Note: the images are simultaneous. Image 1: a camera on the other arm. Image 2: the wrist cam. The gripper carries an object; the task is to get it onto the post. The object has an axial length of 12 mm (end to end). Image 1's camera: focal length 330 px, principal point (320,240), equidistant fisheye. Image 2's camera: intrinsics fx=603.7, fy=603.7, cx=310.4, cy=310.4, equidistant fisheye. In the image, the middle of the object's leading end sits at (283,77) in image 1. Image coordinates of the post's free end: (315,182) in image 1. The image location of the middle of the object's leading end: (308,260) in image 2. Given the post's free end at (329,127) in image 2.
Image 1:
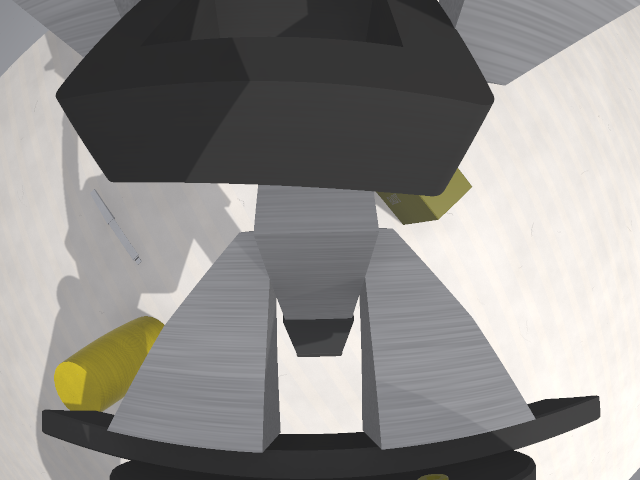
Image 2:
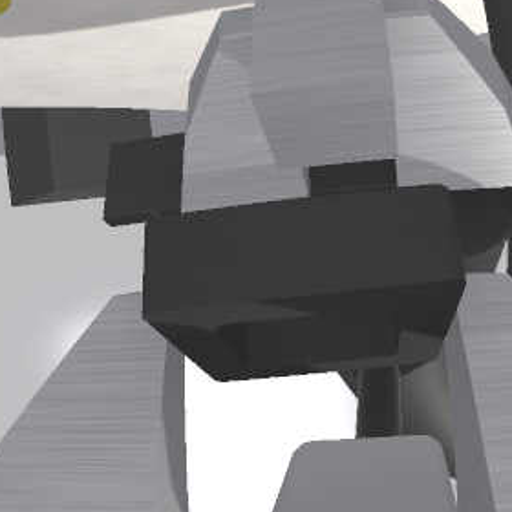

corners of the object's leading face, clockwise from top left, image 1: (194,25), (400,31), (447,199), (103,184)
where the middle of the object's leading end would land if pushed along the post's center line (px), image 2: (305,131)
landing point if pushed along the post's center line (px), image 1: (293,184)
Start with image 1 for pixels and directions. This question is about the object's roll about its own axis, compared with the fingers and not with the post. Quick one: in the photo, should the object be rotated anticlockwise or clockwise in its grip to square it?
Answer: It should be rotated clockwise in its grip.
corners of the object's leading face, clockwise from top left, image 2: (140,217), (450,181), (426,292), (214,314)
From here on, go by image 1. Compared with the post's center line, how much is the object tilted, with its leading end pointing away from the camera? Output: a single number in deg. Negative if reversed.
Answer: 1
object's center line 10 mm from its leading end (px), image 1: (281,7)
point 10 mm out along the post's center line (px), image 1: (314,142)
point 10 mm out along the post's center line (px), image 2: (332,181)
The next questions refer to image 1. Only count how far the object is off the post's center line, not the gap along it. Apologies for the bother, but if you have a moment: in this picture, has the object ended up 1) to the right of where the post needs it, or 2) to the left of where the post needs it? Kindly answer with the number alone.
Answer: 2
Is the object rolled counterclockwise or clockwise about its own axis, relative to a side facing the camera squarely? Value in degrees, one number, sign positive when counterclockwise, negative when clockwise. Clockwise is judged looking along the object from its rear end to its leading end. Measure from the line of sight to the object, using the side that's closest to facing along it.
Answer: -7
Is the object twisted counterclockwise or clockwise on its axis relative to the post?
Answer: clockwise
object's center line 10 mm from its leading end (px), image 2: (314,329)
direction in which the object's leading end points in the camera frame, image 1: [-0.05, 0.47, 0.88]
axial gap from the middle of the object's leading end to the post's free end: 0.022 m
